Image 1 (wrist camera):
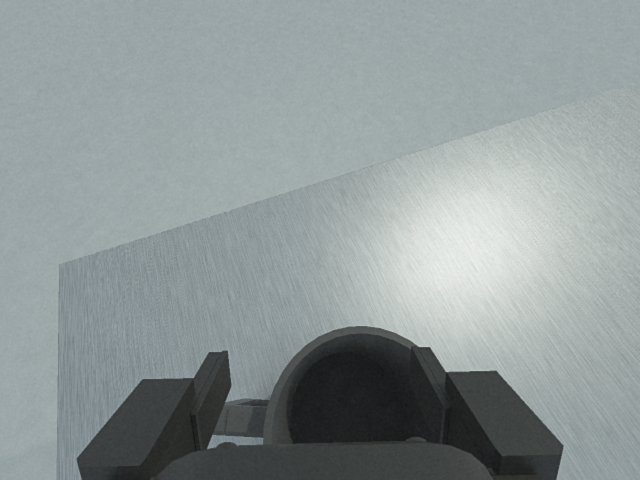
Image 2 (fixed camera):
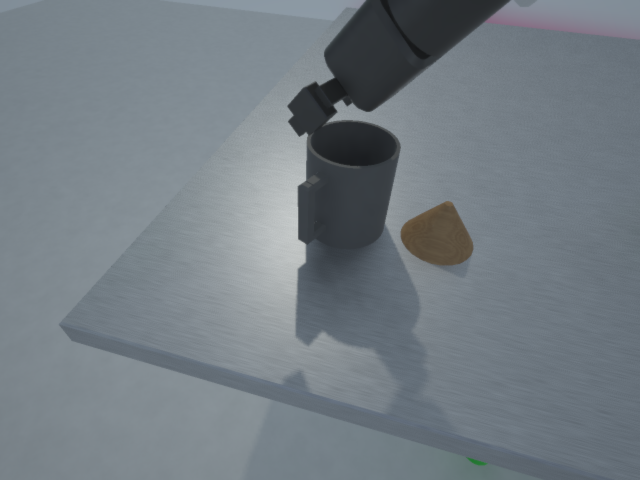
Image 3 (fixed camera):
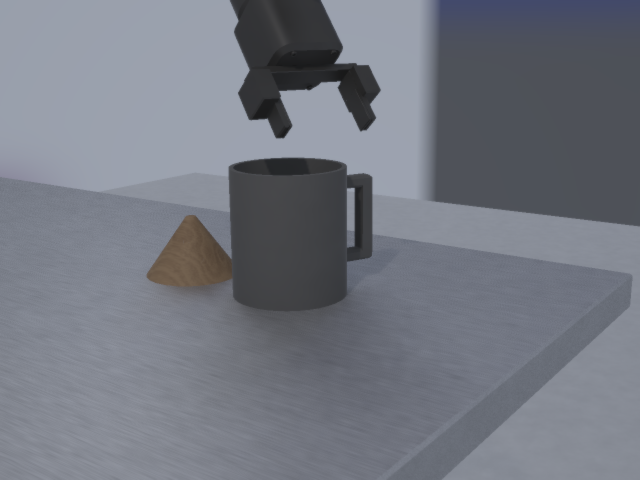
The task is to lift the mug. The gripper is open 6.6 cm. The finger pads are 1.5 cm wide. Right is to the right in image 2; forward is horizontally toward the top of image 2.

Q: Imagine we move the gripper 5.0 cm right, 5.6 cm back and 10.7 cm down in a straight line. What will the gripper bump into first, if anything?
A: The mug
